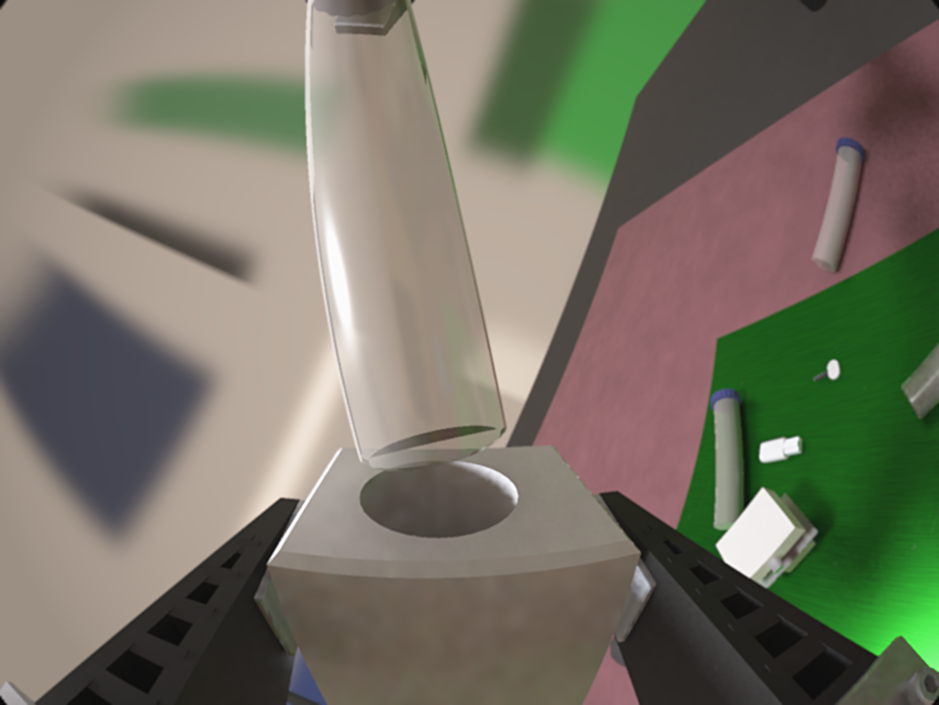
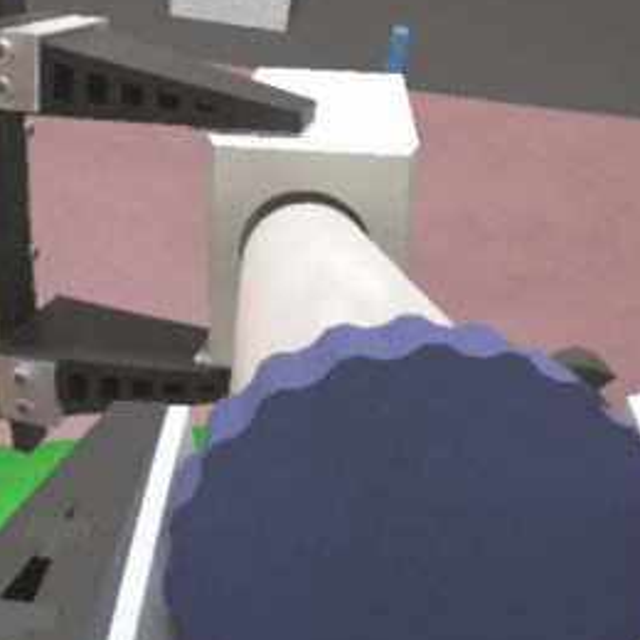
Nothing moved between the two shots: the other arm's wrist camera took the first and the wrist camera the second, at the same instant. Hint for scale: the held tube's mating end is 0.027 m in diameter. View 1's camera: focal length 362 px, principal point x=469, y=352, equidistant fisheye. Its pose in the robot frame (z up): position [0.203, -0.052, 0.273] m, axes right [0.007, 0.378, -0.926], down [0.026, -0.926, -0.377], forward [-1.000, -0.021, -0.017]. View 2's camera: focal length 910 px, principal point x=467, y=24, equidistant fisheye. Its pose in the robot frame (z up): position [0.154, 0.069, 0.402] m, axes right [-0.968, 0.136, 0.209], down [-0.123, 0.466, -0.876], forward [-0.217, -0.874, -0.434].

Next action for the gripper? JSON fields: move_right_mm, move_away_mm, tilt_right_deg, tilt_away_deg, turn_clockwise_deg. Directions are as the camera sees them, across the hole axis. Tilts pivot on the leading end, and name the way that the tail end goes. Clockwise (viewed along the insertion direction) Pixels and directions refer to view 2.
{"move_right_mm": -0.8, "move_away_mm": 0.7, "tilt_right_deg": -4, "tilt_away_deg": 13, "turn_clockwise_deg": 0}
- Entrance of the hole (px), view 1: x=438, y=492
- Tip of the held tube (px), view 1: x=434, y=445
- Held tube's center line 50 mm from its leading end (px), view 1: x=381, y=182
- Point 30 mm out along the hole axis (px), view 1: x=436, y=330
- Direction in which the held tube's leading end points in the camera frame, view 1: [0.21, 0.98, 0.03]
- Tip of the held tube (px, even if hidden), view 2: x=307, y=267
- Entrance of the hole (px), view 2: x=305, y=254
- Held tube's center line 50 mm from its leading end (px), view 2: x=324, y=317
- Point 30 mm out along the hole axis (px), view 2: x=295, y=309
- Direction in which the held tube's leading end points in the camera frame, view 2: [-0.23, 0.11, 0.97]
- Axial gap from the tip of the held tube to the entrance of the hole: 9.2 mm
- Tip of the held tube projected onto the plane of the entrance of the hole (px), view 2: x=309, y=252
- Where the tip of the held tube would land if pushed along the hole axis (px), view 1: x=435, y=490
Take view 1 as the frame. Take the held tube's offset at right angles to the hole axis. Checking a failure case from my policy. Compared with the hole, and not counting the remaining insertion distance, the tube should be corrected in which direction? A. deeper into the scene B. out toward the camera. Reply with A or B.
B
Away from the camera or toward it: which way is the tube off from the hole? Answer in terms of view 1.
away
